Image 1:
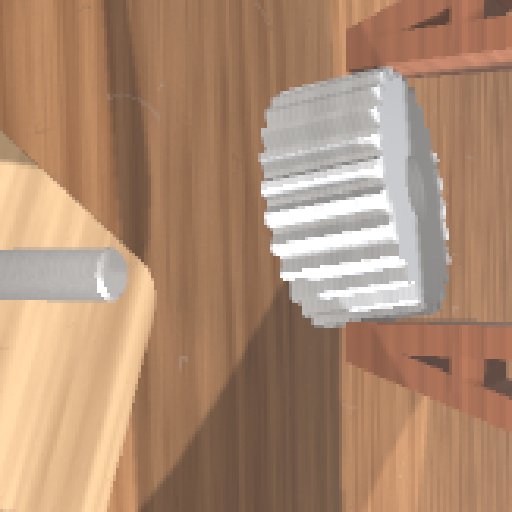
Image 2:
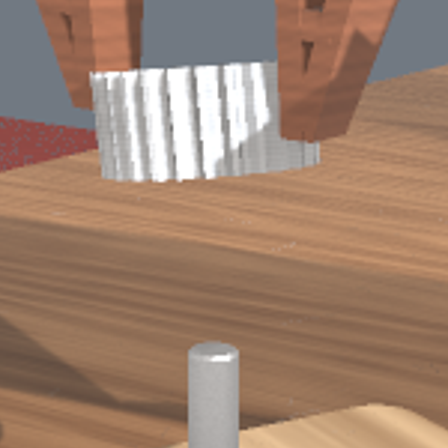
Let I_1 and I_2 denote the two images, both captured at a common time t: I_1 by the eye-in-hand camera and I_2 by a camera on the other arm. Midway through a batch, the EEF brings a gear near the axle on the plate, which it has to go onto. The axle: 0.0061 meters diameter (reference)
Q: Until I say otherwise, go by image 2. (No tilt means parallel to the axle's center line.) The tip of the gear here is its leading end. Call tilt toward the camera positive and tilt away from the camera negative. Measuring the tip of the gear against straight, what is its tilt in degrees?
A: +7°
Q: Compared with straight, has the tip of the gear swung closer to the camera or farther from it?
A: closer
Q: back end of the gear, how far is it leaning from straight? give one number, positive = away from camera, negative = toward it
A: +7°
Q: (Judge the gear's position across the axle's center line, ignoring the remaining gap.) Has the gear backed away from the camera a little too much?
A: Yes
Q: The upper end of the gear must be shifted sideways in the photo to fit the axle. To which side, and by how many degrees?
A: Right, 5°
